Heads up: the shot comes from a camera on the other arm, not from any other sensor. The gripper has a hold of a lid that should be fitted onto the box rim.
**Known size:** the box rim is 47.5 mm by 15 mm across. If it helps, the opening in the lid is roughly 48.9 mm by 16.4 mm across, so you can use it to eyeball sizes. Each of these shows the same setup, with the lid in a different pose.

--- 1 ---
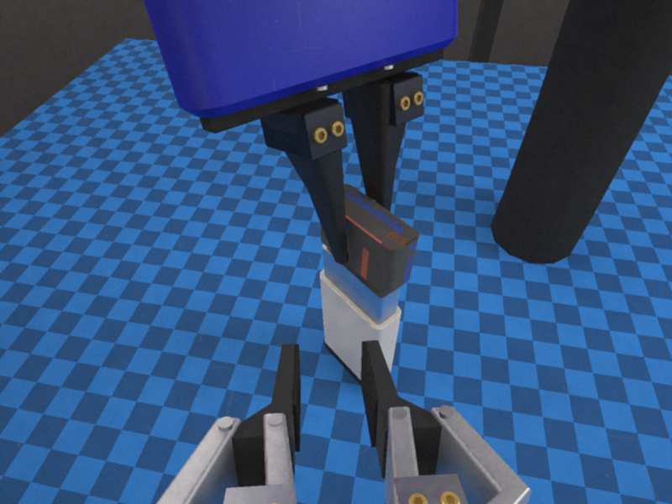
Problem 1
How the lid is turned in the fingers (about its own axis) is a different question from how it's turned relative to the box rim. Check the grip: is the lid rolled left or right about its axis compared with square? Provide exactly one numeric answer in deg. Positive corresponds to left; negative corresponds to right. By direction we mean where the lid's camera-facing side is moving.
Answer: 0
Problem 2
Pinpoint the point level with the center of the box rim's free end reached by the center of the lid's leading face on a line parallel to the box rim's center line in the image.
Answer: (363, 266)
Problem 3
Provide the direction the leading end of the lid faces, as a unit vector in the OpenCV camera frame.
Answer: [-0.03, 0.72, 0.70]
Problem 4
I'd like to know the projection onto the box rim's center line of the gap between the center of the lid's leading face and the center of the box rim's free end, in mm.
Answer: 7.0

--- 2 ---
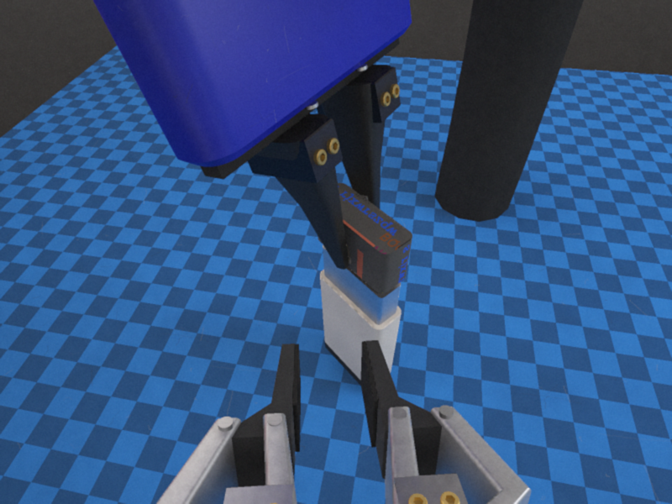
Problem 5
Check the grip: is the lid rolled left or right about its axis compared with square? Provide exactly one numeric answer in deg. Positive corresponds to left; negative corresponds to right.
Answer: 17
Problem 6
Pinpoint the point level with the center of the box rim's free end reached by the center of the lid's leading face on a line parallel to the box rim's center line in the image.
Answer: (359, 263)
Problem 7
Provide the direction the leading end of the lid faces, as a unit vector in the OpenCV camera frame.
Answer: [0.01, 0.66, 0.75]
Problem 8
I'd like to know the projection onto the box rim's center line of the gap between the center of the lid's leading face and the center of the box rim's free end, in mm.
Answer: 6.0

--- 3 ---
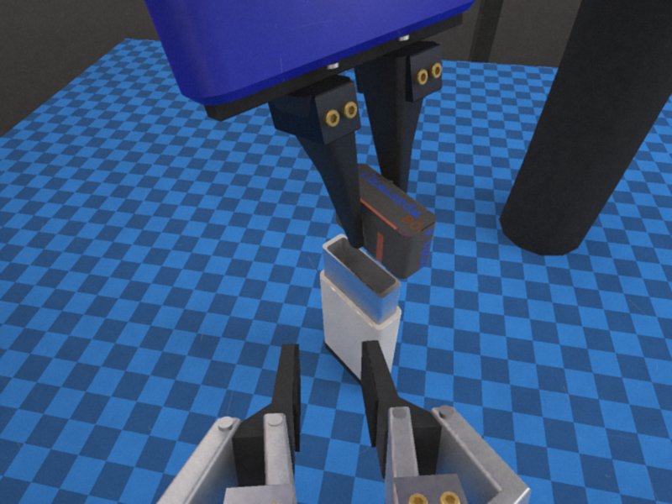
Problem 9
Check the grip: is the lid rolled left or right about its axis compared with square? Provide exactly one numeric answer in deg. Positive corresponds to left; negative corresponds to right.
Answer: 3
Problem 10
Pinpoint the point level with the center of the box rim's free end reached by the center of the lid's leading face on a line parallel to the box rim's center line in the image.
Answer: (377, 263)
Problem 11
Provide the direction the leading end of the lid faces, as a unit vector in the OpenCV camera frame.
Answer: [0.02, 0.65, 0.76]
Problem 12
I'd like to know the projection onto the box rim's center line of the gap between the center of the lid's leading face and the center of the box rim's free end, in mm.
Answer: 18.0

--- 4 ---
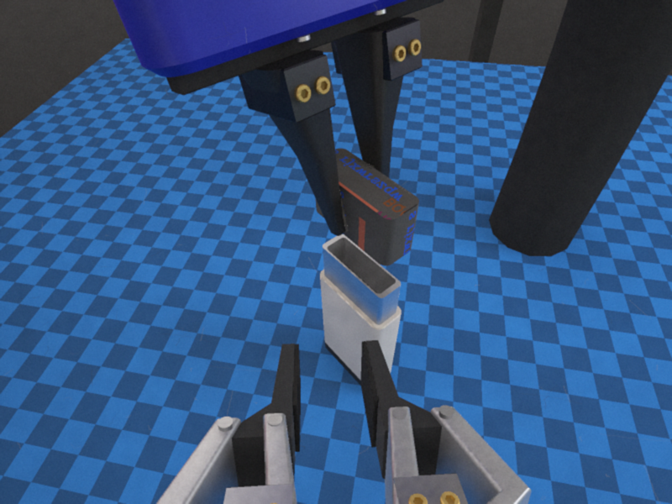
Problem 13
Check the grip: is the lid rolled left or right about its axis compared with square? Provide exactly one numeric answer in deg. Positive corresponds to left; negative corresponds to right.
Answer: 0
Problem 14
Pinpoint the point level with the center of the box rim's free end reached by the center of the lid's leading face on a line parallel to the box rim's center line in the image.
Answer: (360, 263)
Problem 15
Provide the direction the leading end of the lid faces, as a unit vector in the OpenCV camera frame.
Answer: [0.01, 0.66, 0.75]
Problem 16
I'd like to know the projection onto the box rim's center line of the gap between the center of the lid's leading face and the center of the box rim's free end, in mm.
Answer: 26.8

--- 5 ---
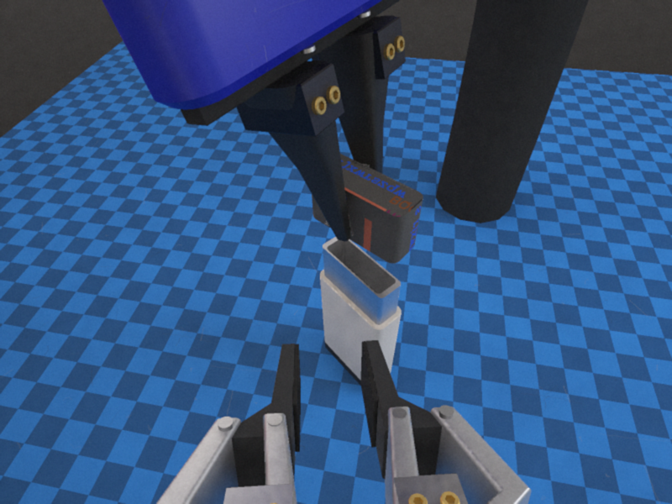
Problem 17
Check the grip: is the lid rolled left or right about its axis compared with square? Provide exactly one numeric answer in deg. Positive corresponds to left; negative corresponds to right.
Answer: 7
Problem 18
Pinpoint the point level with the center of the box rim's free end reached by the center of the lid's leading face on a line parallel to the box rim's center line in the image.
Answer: (360, 263)
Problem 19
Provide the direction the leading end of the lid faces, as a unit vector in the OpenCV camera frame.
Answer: [0.01, 0.67, 0.74]
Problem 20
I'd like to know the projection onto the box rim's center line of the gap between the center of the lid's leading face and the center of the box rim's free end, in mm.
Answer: 25.7

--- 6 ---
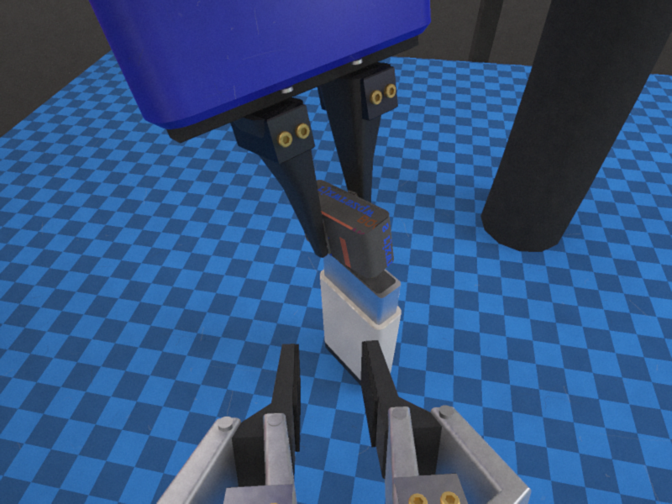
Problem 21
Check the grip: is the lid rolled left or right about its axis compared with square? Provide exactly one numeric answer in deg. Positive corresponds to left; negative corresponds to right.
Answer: -3
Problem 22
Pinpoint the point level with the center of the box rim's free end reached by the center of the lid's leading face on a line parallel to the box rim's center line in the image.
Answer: (347, 257)
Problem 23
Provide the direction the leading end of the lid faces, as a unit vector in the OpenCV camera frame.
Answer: [0.17, 0.71, 0.68]
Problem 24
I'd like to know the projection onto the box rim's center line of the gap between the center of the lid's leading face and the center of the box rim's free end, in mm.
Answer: 7.8

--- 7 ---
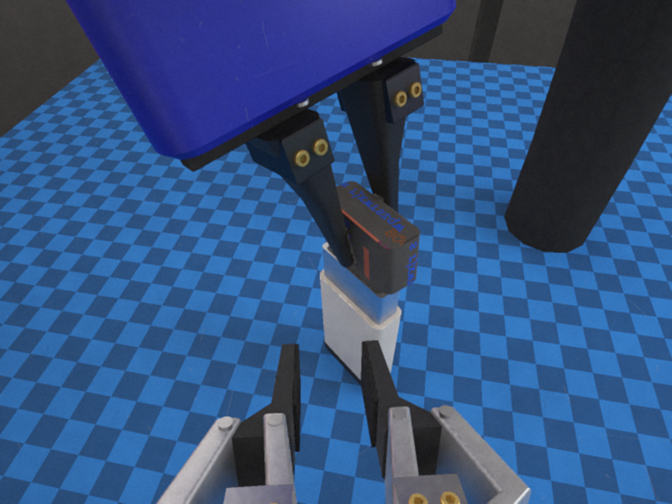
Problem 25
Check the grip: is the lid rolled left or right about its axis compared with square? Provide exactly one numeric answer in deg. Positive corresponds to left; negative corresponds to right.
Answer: 5
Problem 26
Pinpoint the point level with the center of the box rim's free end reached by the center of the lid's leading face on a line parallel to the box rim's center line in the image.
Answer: (368, 272)
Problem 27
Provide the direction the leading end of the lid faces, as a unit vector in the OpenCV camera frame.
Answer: [0.07, 0.72, 0.70]
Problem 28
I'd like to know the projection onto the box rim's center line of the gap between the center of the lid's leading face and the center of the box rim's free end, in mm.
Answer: 12.4

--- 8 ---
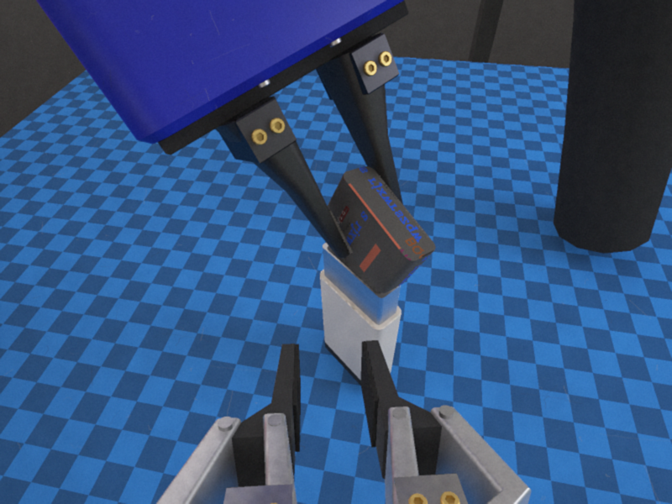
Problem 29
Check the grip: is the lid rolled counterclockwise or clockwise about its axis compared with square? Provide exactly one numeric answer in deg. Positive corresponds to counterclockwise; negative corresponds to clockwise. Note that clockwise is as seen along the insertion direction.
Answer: -6
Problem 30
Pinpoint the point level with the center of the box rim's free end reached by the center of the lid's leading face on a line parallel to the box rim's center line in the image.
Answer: (362, 268)
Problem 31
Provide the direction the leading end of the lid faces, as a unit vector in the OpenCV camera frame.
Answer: [-0.34, 0.54, 0.77]
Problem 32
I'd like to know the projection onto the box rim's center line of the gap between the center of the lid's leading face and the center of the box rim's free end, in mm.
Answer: 16.7
